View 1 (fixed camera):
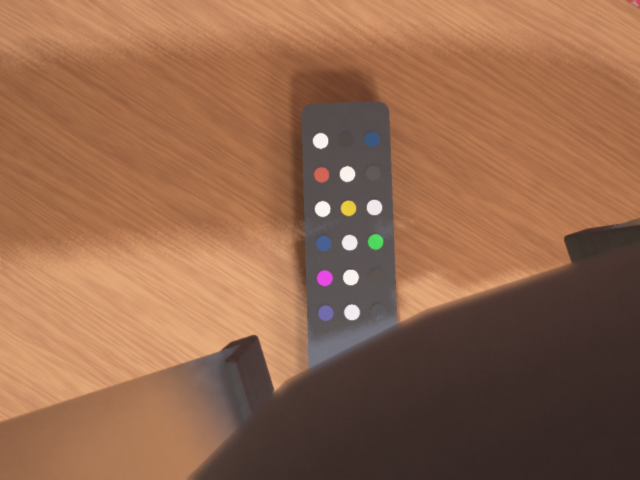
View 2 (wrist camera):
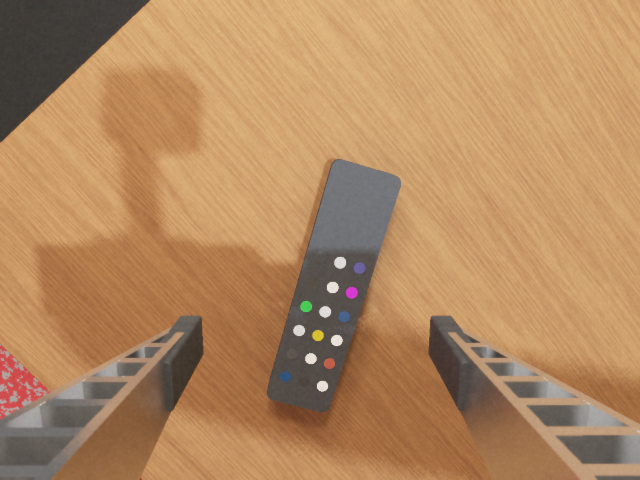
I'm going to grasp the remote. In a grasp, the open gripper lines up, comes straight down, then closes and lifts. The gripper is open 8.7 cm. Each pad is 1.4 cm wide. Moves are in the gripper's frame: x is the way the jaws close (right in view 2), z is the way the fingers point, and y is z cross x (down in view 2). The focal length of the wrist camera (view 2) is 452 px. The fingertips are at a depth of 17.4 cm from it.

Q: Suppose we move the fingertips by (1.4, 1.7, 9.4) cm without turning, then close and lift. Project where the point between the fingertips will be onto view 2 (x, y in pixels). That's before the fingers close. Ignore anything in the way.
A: (339, 298)

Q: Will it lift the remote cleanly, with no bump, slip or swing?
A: No.
